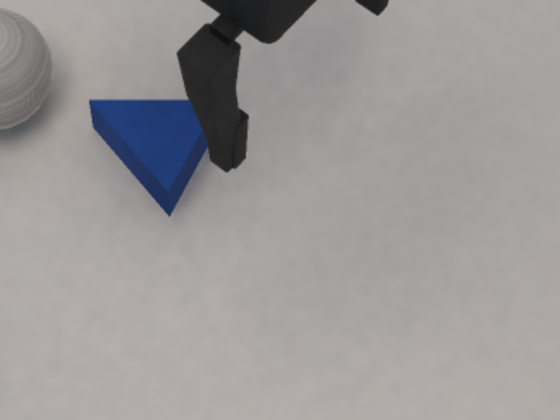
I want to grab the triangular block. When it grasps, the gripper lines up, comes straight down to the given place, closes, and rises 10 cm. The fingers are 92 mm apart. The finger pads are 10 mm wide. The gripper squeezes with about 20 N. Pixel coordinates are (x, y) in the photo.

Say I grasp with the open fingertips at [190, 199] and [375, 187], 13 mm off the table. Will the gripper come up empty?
Yes.
